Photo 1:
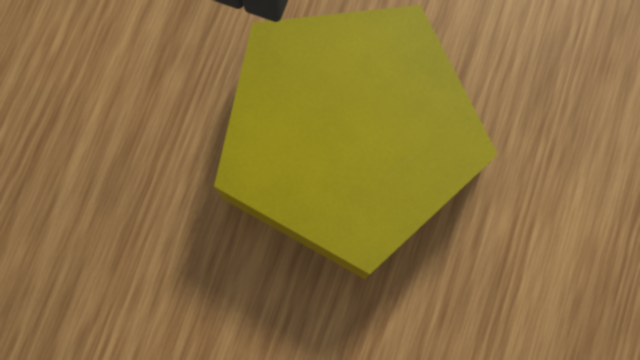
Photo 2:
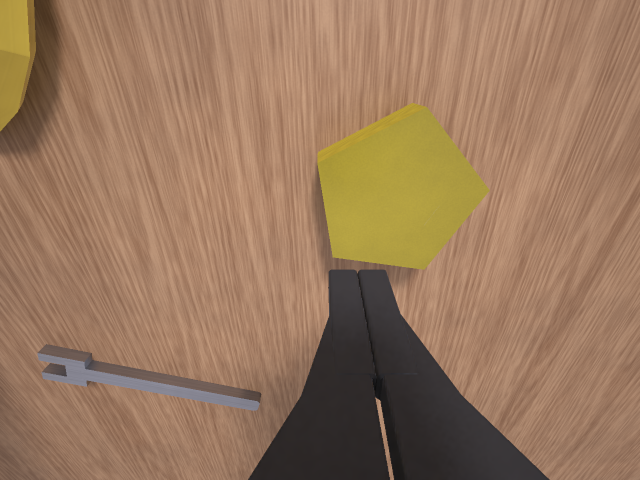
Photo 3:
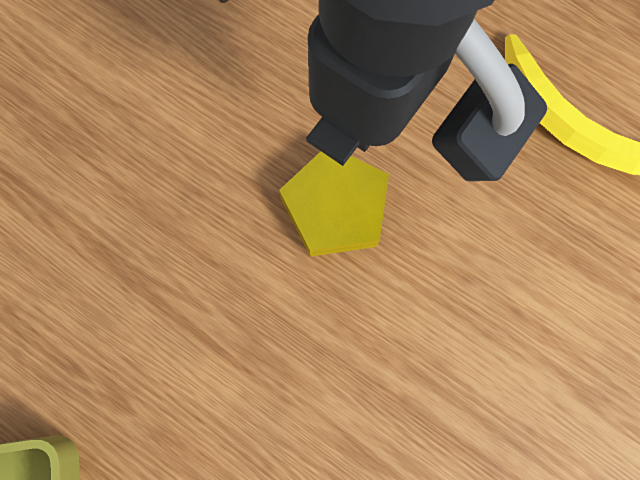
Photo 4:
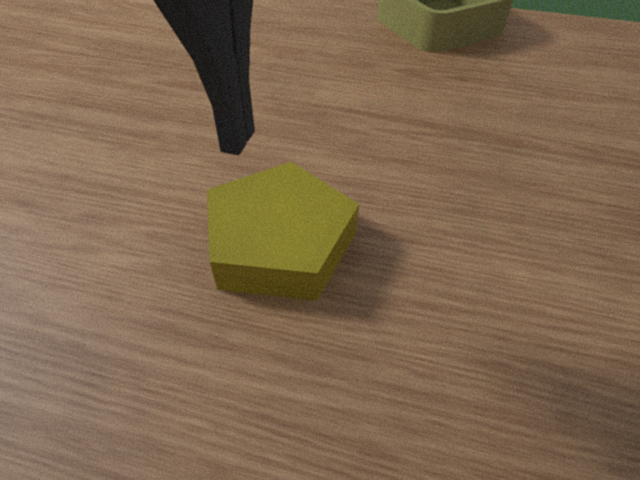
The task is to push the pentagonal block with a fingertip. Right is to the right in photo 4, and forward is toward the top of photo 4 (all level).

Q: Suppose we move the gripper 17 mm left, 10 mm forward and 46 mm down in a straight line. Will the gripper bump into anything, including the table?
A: No
